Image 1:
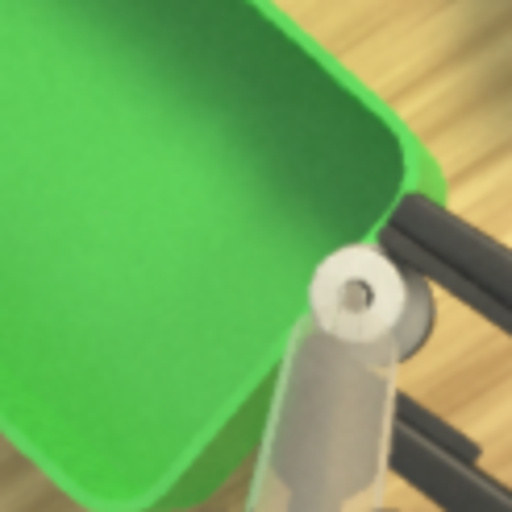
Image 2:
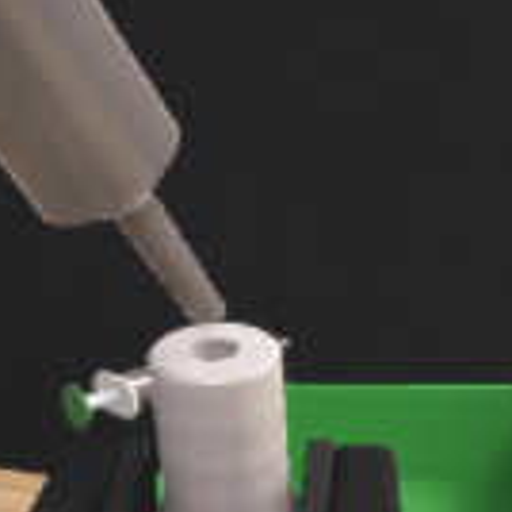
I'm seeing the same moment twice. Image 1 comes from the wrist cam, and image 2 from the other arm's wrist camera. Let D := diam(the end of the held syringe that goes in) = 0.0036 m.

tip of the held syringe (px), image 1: [353, 294]
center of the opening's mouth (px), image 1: [356, 295]
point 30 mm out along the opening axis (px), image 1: [327, 277]
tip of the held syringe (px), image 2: [210, 316]
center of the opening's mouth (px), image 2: [214, 349]
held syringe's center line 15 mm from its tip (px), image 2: [111, 173]
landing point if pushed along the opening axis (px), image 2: [213, 349]
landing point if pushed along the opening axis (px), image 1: [355, 295]
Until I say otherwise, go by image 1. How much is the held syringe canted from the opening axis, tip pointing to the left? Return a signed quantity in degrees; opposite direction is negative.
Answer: 0.2
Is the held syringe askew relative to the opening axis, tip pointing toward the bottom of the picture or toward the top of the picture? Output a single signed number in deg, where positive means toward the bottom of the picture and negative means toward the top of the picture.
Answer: -27.6
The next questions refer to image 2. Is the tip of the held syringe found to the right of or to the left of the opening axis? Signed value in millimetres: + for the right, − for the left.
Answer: 0.0
